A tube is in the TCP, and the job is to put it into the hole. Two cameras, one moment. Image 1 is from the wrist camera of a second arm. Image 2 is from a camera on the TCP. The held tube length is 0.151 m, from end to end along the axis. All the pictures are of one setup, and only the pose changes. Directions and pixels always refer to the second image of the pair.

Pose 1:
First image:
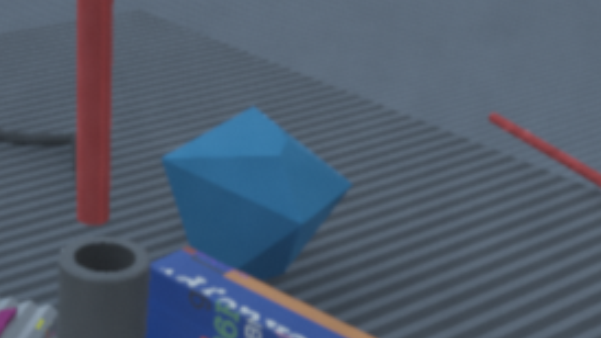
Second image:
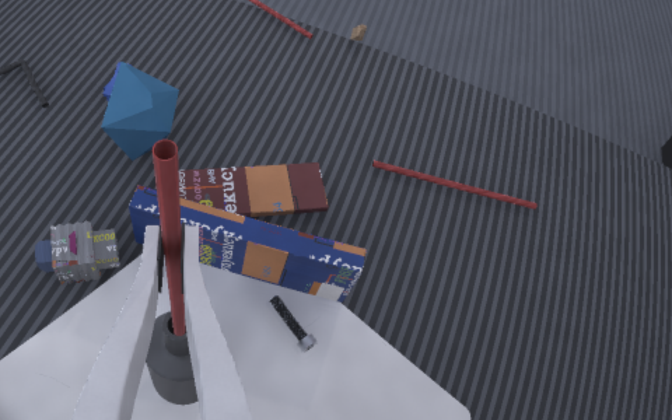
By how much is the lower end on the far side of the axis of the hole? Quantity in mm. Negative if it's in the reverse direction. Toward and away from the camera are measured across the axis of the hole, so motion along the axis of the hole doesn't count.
-6.1

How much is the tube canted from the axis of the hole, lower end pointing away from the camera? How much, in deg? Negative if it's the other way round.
3

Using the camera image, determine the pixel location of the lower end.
(179, 330)

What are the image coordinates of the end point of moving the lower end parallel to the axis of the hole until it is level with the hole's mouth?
(180, 336)

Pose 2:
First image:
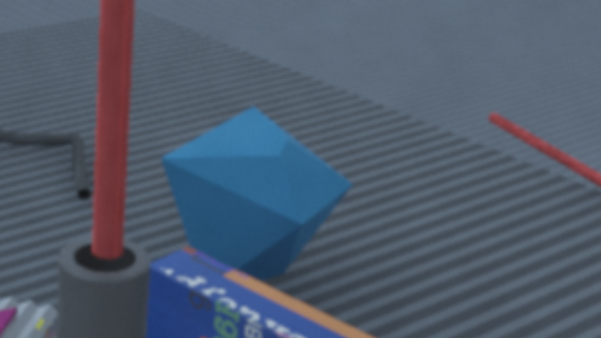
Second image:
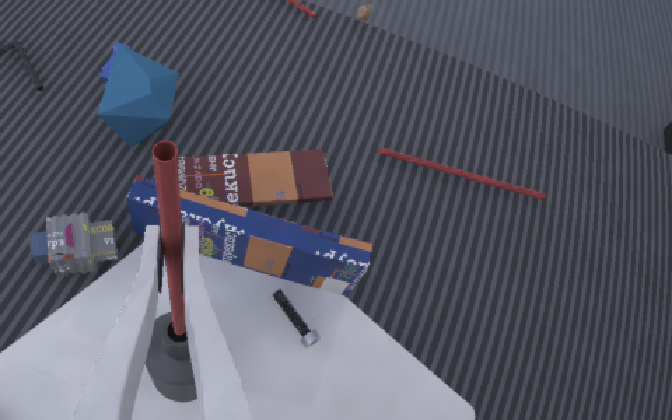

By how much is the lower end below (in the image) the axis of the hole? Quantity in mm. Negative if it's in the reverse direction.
-0.6

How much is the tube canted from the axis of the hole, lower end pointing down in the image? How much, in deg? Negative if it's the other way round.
0

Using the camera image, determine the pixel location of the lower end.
(179, 329)

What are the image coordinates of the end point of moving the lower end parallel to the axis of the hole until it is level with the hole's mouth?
(179, 329)
